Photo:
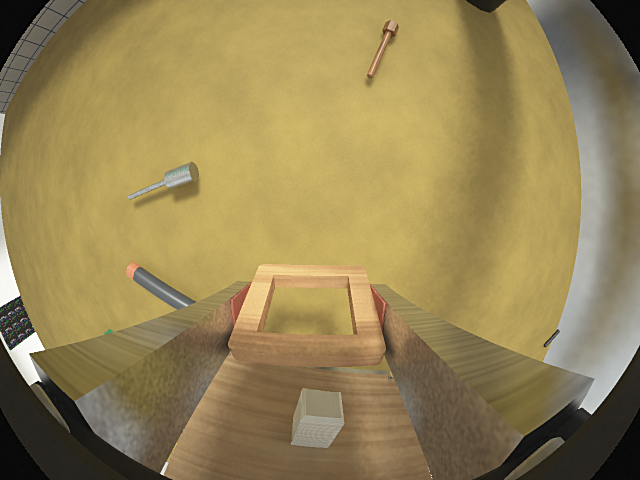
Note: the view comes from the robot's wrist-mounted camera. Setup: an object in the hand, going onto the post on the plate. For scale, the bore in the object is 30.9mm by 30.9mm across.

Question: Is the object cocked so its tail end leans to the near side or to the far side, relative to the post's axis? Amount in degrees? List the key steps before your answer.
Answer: Leading end at (309, 313)
10 mm back along its center line: (308, 293)
If it were straight, that would be at (315, 290)
The difference has a component of 3.6 px to the near side
At about 1.29 px/mm, that's 3.6 / 1.29 = 2.8 mm
Its tail end leans asin(2.8 / 10) = 16° that way, so its leading end points to the far side
Answer: near side, 16°

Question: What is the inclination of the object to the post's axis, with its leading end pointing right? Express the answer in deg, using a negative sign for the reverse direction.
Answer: 9

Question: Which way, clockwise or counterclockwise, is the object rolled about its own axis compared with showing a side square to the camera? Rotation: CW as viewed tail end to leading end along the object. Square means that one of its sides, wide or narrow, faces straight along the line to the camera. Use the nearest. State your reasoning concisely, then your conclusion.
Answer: Across its leading end, its midline runs from (248, 310) to (371, 313)
Square to the camera, that would run from (247, 313) to (370, 310)
So it's rolled about 4° clockwise
Answer: clockwise

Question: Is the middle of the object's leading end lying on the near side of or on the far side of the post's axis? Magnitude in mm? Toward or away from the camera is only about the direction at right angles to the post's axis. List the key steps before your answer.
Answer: Leading end at (309, 313), post at (323, 403)
Gap along the axis ≈ 54.4 mm
Pushed straight on, it lands at (287, 398)
Its miss has a component of 5.7 px to the near side
Scale that way ≈ 1.47 px/mm
Offset = 5.7 / 1.47 = 3.9 mm
Answer: near side, 3.9 mm
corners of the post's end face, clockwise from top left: (306, 388), (338, 392), (341, 418), (305, 415)
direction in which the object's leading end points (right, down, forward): [-0.01, 0.89, 0.45]
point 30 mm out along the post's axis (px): (339, 365)
